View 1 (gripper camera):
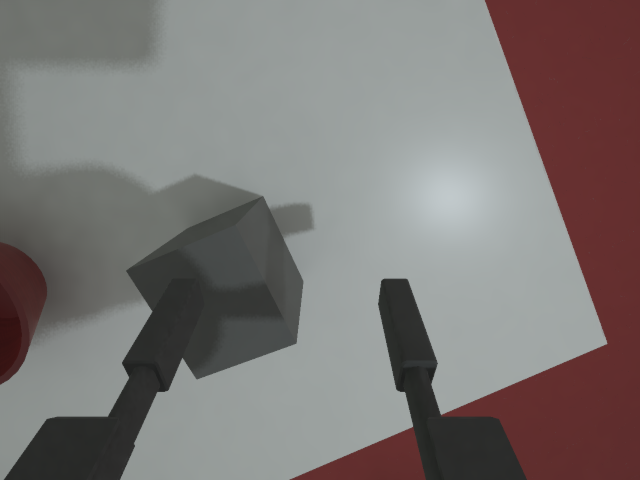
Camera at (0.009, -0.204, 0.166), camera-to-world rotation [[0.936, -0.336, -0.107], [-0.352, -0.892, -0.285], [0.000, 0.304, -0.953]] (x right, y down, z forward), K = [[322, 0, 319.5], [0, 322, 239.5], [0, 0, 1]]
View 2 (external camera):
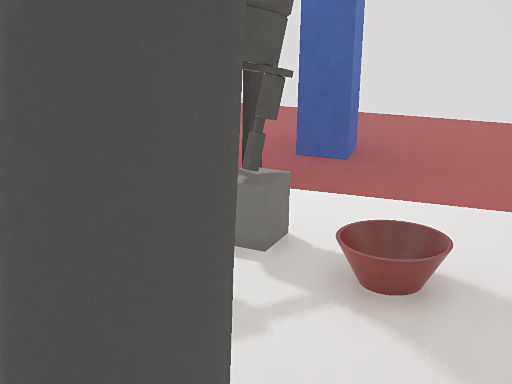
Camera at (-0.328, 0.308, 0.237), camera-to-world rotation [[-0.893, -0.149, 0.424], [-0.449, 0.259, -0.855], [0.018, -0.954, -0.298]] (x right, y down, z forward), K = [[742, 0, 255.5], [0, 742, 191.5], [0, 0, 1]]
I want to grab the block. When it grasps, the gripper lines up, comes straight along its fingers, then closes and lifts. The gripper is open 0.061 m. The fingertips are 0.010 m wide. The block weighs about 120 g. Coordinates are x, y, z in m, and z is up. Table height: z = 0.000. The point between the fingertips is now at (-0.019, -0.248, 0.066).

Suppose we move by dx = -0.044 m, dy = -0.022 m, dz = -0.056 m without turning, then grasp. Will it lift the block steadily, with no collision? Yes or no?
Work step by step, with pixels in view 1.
Open fingertips: (184, 305) and (296, 305)
Their height above the table: 0.010 m
Way in: clear.
The fingers overlap it by 0.046 m from their tips.
They meet a corner or a slope.
That's too steep for friction to hold.
Answer: No

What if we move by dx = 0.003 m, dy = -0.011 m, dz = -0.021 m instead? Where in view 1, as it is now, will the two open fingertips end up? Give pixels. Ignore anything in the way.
(239, 289) and (386, 289)

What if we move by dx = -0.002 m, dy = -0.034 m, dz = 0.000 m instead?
(238, 371) and (400, 371)
